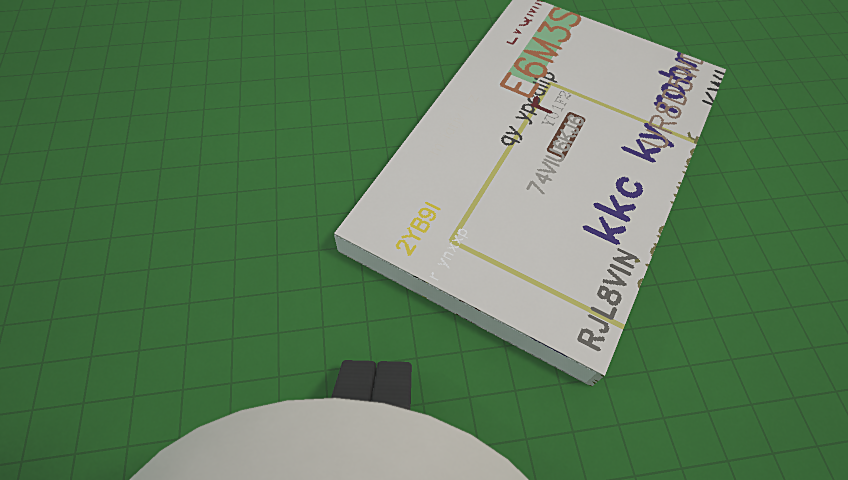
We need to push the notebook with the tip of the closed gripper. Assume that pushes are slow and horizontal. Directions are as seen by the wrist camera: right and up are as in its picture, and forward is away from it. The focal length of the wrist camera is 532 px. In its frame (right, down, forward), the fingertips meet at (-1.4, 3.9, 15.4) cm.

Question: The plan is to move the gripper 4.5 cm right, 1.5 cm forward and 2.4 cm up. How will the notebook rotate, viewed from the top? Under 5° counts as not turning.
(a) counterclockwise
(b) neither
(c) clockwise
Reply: a
